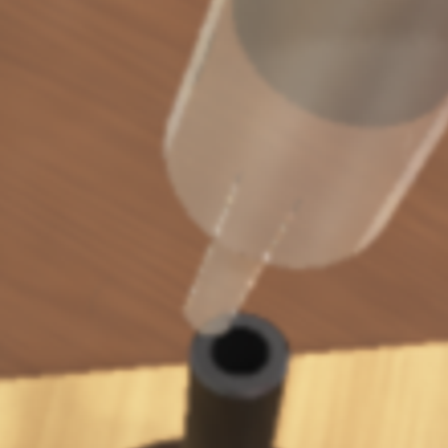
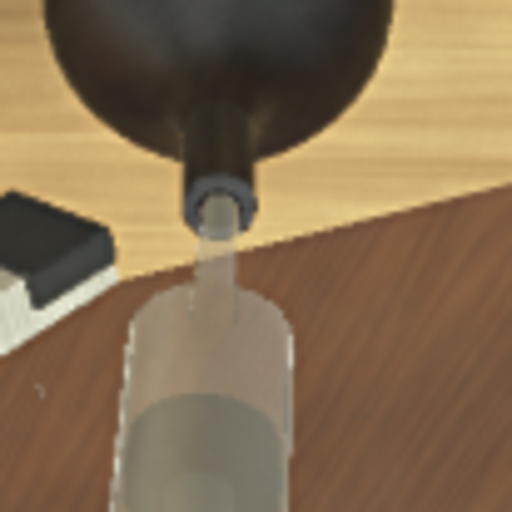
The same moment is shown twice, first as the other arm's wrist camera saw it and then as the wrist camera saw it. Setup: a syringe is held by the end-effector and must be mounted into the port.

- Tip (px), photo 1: (207, 313)
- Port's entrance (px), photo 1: (240, 351)
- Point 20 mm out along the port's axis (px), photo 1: (261, 187)
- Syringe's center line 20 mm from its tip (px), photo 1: (282, 161)
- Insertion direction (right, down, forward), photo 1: [0.00, 0.41, 0.91]
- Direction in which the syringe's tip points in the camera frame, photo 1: [-0.20, 0.33, 0.92]
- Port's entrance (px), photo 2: (219, 210)
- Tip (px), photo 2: (220, 206)
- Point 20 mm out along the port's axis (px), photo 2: (219, 310)
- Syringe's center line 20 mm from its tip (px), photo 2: (210, 342)
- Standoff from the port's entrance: 4.3 mm
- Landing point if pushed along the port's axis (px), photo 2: (220, 186)
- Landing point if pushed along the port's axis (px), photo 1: (205, 345)

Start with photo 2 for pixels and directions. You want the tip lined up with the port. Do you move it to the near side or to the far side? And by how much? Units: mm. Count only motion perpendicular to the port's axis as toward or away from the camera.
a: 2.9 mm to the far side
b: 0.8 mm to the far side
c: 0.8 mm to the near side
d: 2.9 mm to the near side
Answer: a

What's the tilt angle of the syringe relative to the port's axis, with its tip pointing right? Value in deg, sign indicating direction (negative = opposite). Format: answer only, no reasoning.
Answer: 3

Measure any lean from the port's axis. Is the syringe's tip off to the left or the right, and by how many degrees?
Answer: The right, 3°

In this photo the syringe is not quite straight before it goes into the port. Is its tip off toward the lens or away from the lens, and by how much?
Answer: Toward the lens, 12°

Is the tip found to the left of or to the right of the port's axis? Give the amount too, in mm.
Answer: 0.1 mm right

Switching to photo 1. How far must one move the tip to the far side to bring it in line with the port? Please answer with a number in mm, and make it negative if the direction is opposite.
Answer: -0.3

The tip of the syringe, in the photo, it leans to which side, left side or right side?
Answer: left

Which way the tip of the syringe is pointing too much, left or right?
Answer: It points too much to the left.
